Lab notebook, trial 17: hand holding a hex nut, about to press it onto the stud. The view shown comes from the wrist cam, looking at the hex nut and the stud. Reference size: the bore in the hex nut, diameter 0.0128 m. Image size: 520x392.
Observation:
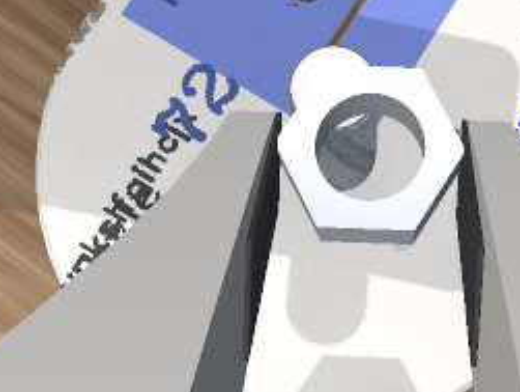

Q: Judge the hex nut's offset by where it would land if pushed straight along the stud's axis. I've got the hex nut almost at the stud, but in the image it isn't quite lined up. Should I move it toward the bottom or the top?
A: top

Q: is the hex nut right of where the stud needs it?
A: yes

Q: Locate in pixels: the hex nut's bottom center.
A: [371, 165]

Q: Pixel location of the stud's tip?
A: [333, 87]

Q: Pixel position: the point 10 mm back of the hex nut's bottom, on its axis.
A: [370, 146]

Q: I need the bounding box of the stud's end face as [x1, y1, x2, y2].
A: [288, 44, 377, 130]

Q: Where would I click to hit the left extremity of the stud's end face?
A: [288, 86]

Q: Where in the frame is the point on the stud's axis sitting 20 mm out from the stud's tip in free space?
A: [330, 42]

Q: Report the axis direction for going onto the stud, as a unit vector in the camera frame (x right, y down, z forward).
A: [-0.08, 0.32, 0.94]

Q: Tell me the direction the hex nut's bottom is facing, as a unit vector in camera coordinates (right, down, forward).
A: [-0.07, 0.32, 0.95]

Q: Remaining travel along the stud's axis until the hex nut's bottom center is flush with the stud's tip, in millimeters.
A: 8.0 mm

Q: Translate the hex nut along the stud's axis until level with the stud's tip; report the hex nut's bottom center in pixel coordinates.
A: [370, 178]

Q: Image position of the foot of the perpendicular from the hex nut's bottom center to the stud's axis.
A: [332, 70]

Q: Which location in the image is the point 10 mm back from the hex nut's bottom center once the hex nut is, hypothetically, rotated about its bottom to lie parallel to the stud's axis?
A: [371, 146]

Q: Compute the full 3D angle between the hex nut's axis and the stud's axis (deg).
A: 0.8 degrees
